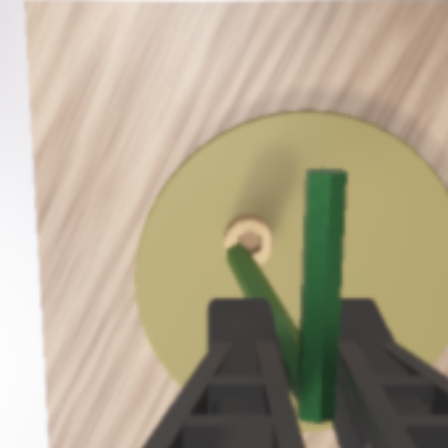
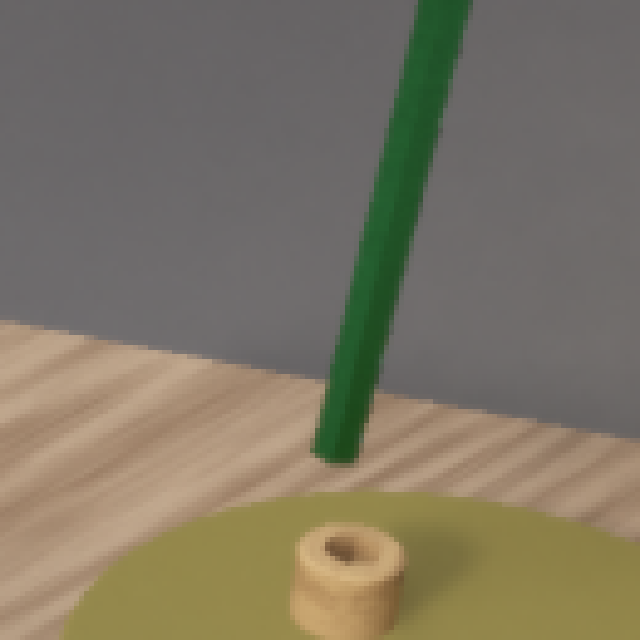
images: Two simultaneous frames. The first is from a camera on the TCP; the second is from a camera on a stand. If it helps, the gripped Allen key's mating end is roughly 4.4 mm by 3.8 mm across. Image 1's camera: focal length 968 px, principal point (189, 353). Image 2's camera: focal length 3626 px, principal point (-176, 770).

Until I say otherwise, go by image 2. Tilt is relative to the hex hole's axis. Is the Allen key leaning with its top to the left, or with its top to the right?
Top to the right
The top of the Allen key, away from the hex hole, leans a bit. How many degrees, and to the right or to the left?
4° to the right
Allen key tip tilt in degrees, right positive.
-4
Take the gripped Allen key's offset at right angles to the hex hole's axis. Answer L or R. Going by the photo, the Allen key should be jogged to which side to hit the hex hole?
R
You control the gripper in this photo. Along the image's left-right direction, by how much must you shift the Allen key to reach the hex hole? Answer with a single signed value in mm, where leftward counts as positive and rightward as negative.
-3 mm
